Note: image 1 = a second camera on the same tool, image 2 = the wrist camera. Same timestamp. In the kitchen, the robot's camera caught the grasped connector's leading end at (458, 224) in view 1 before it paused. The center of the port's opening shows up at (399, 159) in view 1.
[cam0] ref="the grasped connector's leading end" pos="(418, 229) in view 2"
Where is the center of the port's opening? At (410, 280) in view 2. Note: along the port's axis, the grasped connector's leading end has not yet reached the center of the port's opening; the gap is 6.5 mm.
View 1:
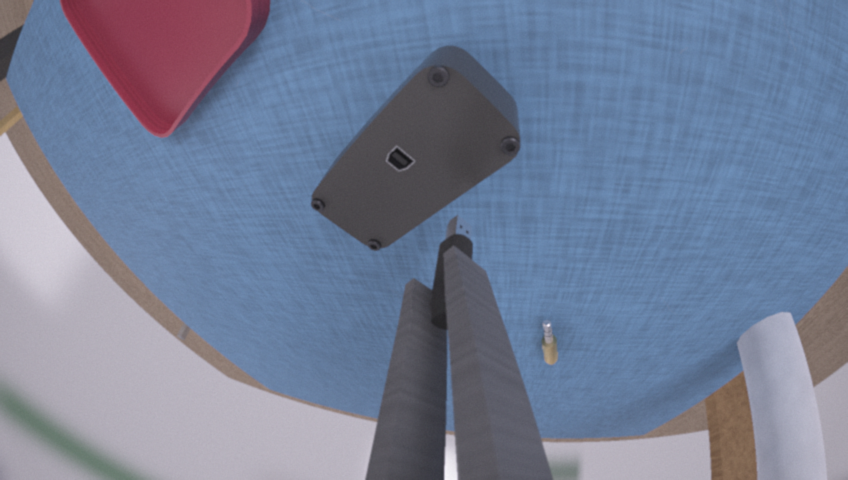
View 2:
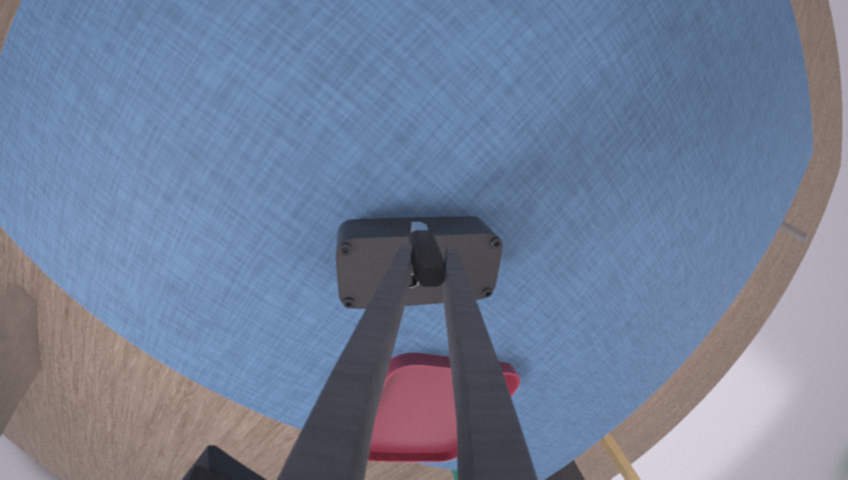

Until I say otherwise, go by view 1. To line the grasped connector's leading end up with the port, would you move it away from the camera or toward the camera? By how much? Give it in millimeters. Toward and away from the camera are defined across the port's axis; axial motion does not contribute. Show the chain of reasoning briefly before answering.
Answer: View 1: tip at (458, 224), port at (399, 159)
View 2: tip at (418, 229), port at (410, 280)
Let g be the gap along the axis, d the offset away from view 1's camera, and s the offset to the right in view 1
s ≈ 29.2 mm
In view 1 it looks 13.3 mm out along the axis: 0.6 g + 0.79 d - 0.15 s = 13.3
In view 2 it looks 11.7 mm across the axis (right is positive): 0.98 d - 0.19 s = 11.7
Solving: g = 6.3 mm, d = 17.6 mm
So: 17.6 mm toward

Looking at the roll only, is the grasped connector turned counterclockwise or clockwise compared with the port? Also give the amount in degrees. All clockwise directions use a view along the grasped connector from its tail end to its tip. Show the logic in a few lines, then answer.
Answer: Across its tip, its midline runs from (451, 218) to (465, 230)
Matched to the port, that would run from (451, 218) to (465, 230)
So it's rolled about 0°
So: 0°

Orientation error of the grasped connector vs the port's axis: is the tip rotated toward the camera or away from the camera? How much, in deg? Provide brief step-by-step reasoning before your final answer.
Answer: If it were straight, the grasped connector would be seen about 45° from end-on
It's seen about 40° from end-on
Its tail end leans 45 - 40 = 5° toward the camera, so its tip points away from the camera
So: 5° away
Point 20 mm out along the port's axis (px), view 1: (384, 192)
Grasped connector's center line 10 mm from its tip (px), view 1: (456, 241)
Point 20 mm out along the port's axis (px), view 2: (417, 301)
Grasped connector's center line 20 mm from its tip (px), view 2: (423, 247)
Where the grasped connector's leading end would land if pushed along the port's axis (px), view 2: (416, 224)
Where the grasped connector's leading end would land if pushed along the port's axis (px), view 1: (460, 213)
